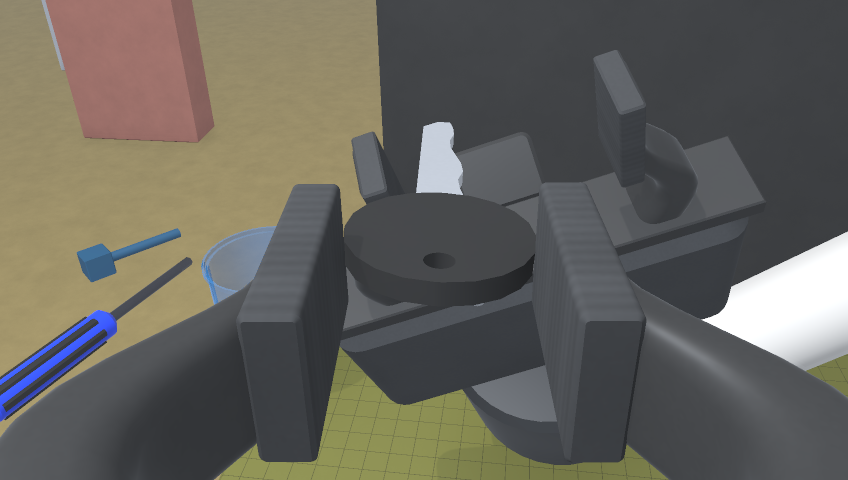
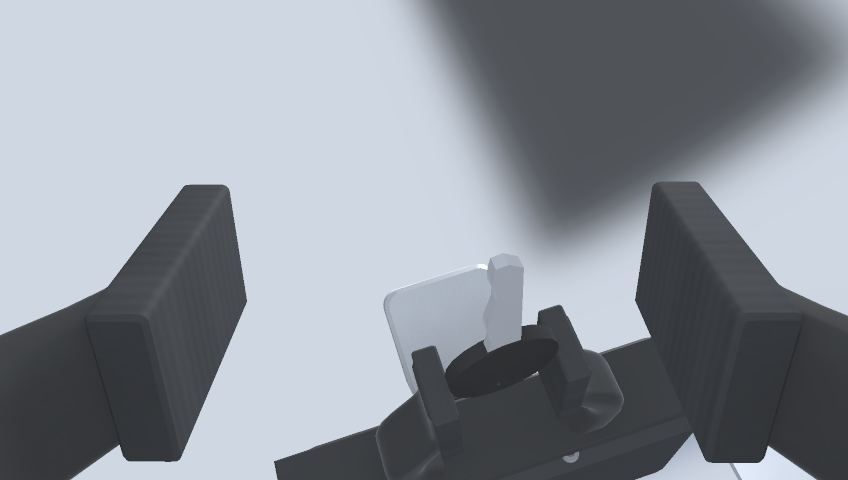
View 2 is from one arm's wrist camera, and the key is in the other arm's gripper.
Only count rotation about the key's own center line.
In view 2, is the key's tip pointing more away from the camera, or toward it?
Toward
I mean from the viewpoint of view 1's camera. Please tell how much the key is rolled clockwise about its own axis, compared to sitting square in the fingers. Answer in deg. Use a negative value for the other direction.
3
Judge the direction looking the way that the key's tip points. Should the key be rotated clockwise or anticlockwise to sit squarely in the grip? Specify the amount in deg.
Anticlockwise, 3 degrees
